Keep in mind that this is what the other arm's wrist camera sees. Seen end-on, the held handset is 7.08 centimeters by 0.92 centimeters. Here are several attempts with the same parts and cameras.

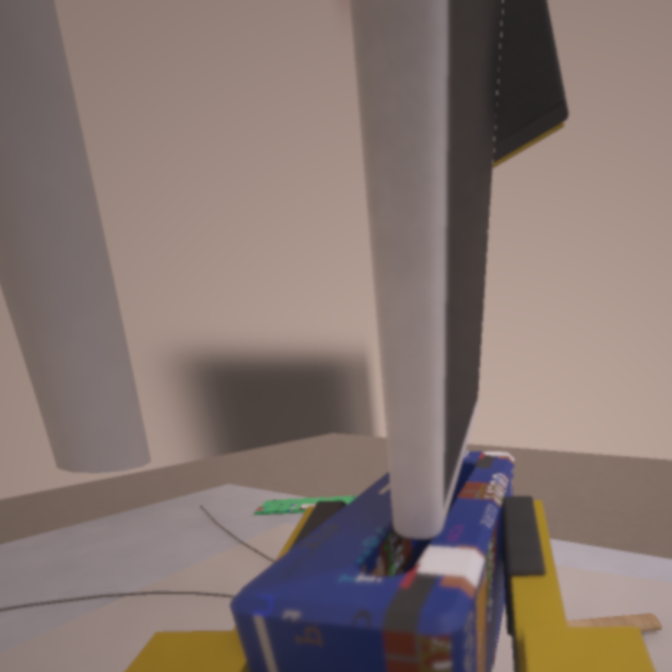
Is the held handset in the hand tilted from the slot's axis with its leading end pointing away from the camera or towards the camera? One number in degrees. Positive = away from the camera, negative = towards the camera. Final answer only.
13
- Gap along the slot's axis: 8 mm

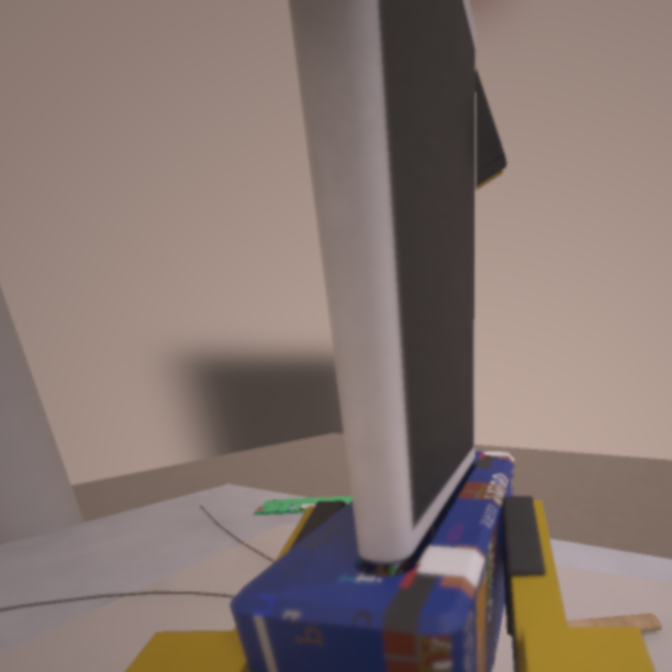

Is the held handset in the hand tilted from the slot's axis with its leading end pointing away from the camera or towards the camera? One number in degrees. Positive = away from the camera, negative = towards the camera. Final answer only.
0
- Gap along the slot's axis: 1 mm
